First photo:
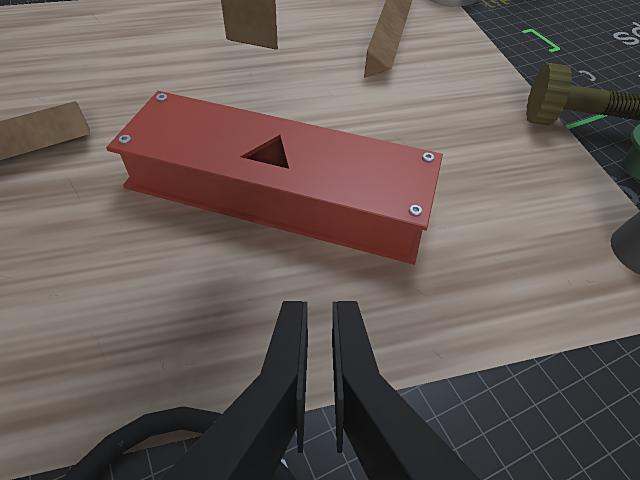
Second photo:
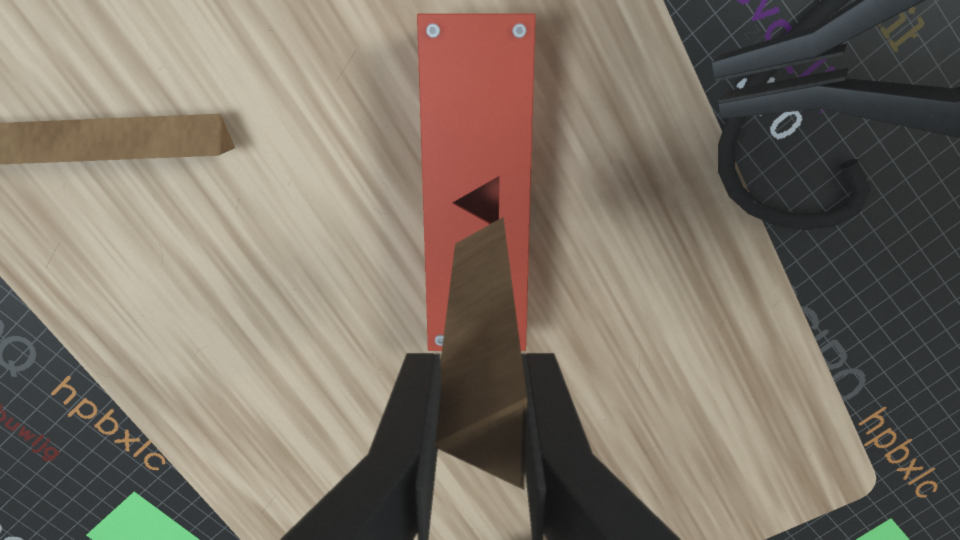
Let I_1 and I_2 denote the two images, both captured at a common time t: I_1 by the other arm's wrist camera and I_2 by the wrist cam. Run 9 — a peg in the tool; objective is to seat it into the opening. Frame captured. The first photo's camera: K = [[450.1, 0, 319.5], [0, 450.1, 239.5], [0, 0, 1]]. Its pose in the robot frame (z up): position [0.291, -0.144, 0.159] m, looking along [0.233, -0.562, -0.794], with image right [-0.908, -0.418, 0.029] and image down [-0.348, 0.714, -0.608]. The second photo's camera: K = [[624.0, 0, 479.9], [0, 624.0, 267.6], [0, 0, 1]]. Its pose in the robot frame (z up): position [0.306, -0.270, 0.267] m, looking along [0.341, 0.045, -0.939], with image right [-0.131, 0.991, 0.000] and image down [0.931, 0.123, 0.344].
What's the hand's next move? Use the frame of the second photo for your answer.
Shift the peg 0.9 mm left. Then push it straight in.
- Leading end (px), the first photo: (258, 38)
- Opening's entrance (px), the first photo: (269, 153)
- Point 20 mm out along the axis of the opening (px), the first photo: (266, 111)
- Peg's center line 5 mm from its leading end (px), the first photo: (256, 22)
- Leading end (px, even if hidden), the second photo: (487, 242)
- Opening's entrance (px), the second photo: (483, 202)
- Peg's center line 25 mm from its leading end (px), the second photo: (488, 271)
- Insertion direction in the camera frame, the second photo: [0.00, -0.34, 0.94]
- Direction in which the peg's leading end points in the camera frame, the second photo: [0.00, -0.34, 0.94]
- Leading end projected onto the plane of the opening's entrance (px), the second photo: (485, 204)
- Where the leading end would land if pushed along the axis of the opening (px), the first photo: (267, 154)

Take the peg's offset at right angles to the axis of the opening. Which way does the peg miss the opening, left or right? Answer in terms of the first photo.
left

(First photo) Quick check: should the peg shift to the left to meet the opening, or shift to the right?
It should shift to the right.
